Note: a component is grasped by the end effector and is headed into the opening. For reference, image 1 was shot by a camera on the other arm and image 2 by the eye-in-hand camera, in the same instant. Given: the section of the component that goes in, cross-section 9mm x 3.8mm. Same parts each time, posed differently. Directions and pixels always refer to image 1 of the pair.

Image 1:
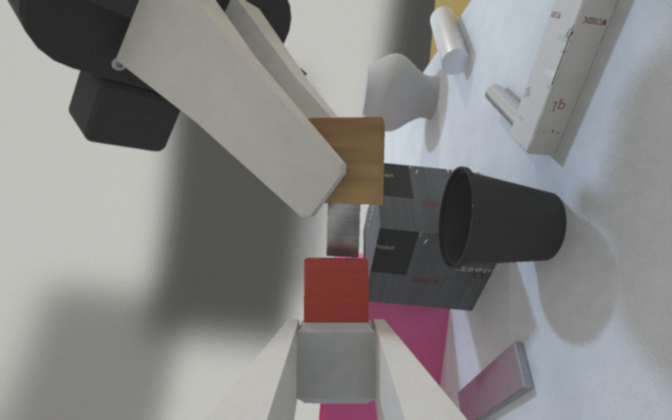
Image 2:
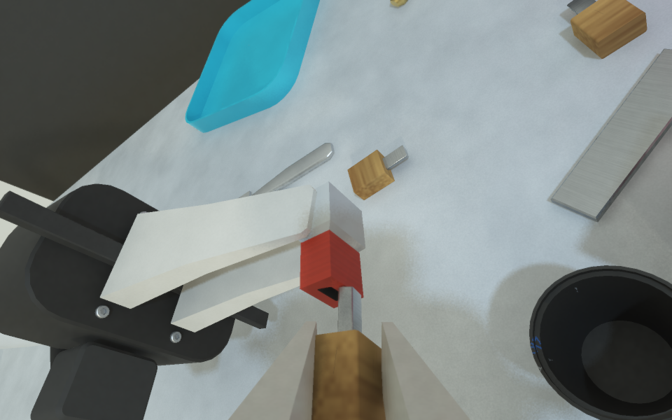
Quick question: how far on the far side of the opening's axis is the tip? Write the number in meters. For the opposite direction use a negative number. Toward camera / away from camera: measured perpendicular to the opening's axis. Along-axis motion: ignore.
0.005

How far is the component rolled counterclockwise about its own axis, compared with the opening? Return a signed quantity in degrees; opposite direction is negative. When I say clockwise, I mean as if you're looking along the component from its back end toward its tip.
-10.7

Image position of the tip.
(343, 256)

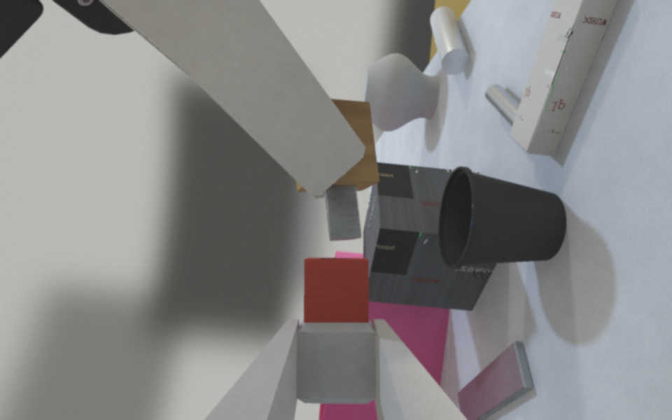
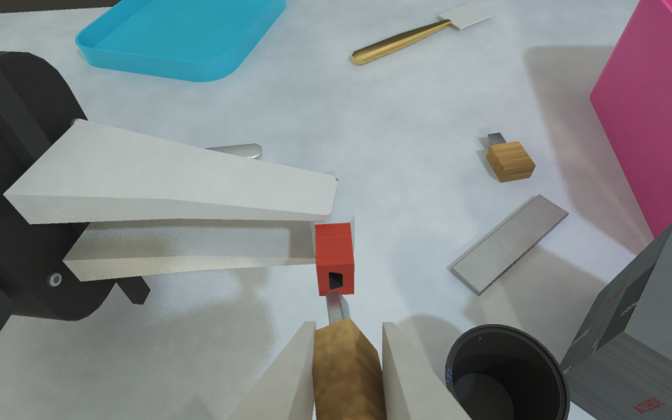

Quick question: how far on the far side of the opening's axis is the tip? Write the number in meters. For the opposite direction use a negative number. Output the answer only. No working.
0.000

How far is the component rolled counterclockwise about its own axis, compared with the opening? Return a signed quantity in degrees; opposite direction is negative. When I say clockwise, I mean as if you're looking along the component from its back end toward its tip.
23.0

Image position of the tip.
(343, 239)

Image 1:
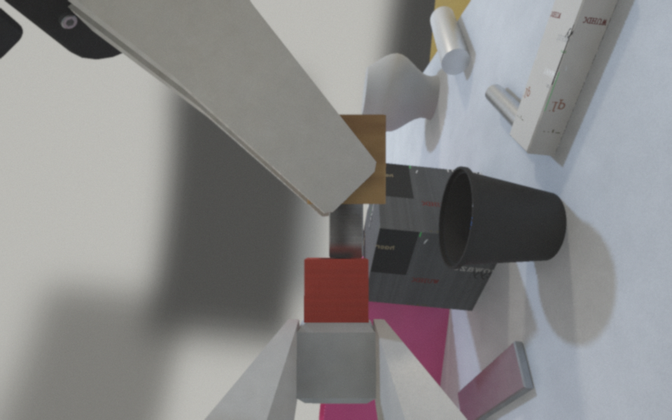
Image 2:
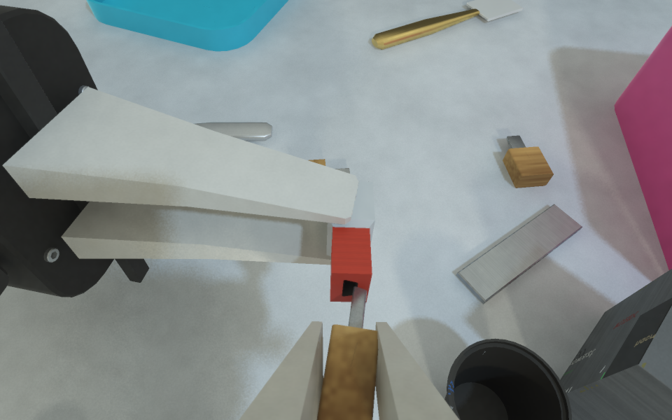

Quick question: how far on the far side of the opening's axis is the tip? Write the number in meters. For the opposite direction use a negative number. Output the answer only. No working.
0.003

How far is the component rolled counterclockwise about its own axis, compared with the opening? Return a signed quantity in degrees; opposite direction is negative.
0.3

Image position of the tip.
(345, 256)

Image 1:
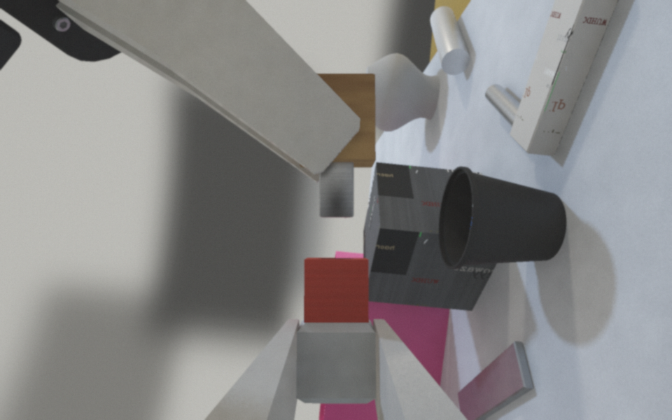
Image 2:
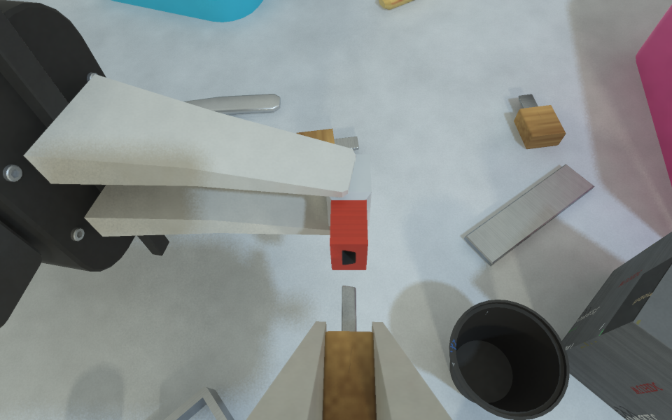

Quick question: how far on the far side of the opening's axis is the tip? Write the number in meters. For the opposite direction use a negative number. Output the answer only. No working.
0.000

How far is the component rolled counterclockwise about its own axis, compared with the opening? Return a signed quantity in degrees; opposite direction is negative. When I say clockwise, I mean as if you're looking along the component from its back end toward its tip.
0.0

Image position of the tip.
(336, 217)

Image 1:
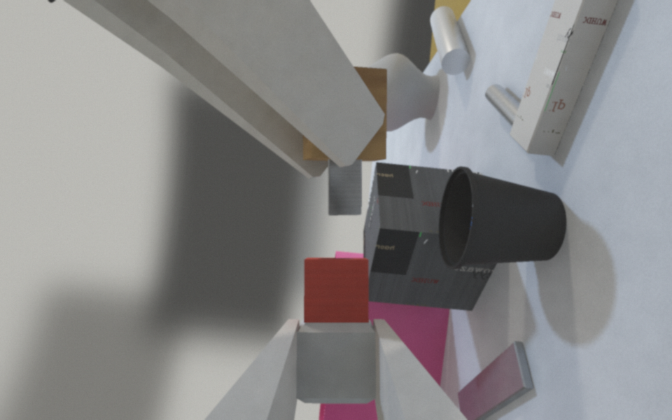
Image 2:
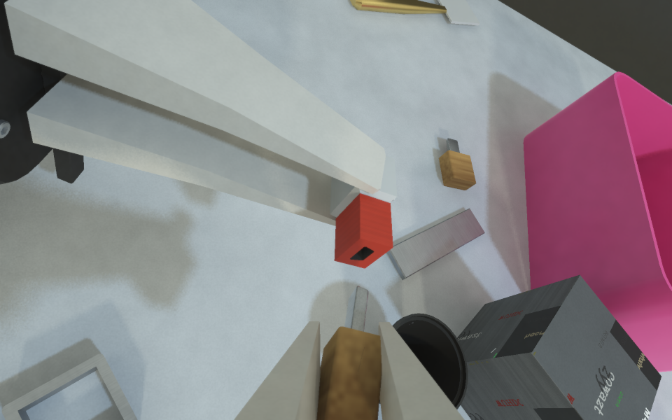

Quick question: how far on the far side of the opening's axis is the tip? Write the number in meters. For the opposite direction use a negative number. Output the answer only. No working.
0.000

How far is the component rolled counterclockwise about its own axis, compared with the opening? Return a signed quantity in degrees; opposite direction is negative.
13.4

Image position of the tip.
(343, 214)

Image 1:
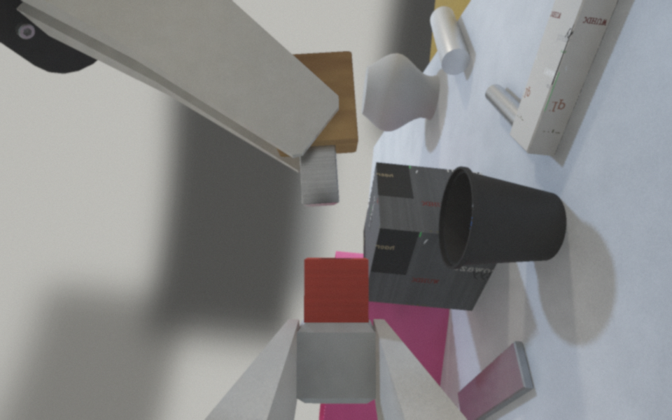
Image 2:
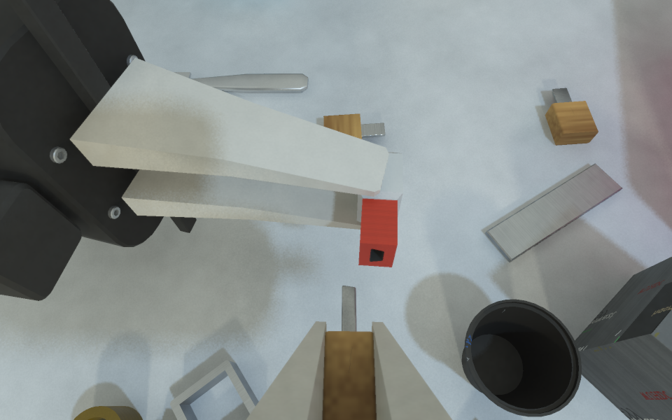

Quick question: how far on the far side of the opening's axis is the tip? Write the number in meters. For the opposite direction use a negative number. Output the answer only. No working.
-0.007

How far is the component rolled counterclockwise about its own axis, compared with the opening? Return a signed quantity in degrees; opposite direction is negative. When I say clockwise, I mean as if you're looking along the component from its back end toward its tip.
0.5

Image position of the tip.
(321, 204)
